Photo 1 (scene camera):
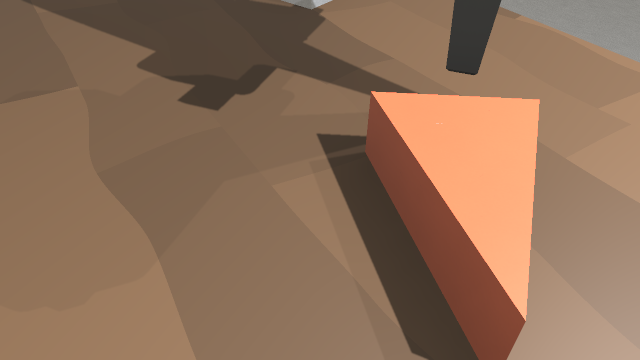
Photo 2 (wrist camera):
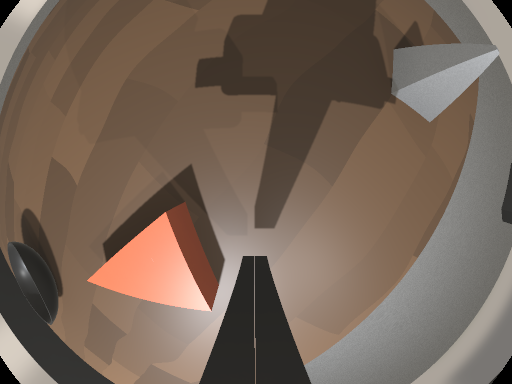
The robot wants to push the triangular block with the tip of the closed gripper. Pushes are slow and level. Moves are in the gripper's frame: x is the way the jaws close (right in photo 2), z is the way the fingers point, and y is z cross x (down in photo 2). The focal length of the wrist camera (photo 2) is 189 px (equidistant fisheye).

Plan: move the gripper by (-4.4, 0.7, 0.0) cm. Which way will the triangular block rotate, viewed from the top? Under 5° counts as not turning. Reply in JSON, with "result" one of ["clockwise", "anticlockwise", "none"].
{"result": "none"}

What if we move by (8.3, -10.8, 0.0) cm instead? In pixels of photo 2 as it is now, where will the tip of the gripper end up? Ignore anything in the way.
(387, 87)

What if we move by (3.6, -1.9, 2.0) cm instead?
(310, 222)

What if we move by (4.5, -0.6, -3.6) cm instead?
(362, 287)
